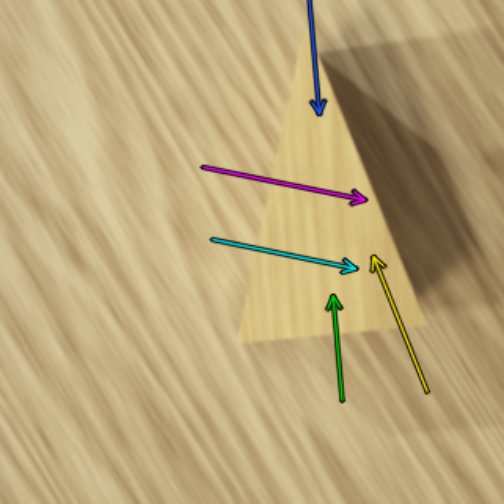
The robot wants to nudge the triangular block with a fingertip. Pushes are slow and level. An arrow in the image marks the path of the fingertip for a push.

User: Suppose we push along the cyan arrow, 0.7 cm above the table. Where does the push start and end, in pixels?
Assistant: From (212, 239) to (355, 268)

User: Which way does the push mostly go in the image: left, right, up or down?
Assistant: right

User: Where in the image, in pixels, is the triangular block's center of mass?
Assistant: (327, 224)

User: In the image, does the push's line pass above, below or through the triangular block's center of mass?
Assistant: Below it

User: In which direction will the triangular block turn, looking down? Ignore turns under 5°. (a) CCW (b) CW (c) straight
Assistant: a
